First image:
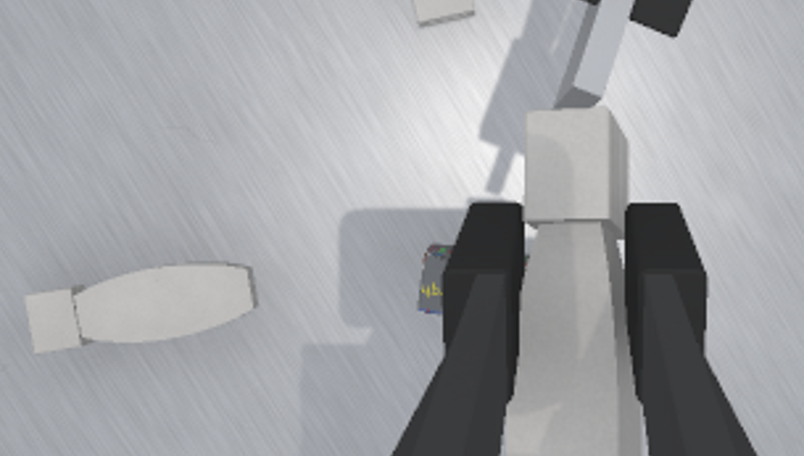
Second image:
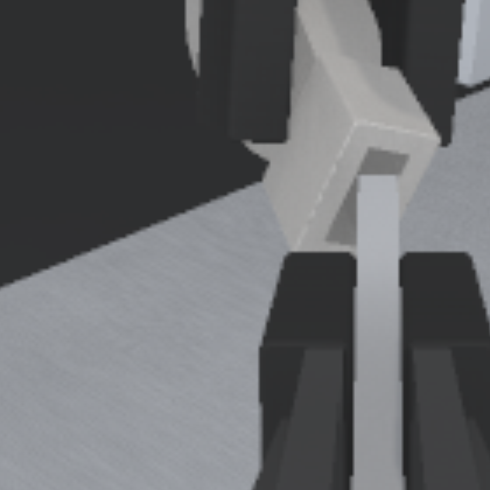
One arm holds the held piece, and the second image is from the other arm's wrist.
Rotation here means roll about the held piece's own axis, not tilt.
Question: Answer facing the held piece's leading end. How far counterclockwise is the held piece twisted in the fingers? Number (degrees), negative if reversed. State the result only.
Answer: -11
